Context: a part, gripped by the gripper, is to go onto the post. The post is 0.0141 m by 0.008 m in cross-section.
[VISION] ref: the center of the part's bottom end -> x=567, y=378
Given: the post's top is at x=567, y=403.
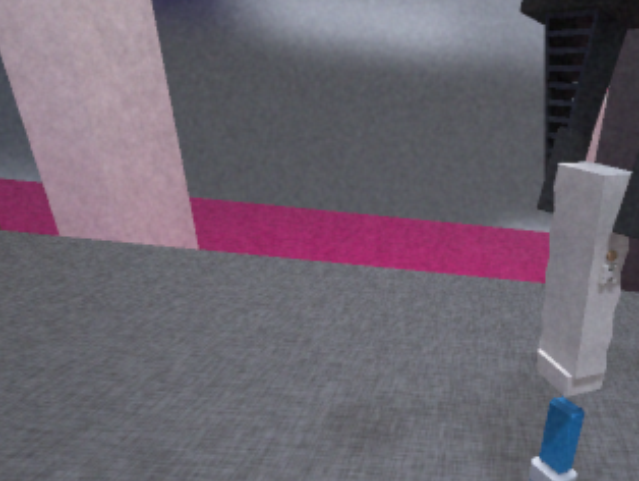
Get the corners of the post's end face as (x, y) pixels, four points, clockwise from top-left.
x=552, y=398, x=563, y=394, x=583, y=408, x=573, y=412
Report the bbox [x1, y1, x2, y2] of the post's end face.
[552, 394, 583, 412]
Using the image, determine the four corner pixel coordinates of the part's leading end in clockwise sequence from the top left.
x=535, y=369, x=570, y=361, x=602, y=388, x=565, y=397
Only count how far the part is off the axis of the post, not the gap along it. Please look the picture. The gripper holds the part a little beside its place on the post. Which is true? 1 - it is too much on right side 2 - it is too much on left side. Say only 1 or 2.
2
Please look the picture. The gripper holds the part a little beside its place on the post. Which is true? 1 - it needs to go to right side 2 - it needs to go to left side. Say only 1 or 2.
1
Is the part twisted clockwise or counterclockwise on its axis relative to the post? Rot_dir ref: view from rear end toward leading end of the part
clockwise
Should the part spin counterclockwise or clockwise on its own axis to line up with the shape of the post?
counterclockwise
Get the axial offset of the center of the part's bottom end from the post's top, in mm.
13 mm
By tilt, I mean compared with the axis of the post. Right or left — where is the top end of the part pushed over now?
It is pushed over to the left.
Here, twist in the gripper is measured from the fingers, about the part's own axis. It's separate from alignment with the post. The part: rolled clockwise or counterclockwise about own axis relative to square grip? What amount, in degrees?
clockwise, 12 degrees
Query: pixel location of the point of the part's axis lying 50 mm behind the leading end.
x=584, y=256
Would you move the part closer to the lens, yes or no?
No
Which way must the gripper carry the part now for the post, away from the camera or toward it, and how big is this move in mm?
Away from the camera, 3 mm.
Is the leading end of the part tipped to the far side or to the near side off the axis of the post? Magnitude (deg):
far side, 3 degrees
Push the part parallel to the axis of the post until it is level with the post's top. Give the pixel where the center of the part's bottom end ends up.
x=562, y=405
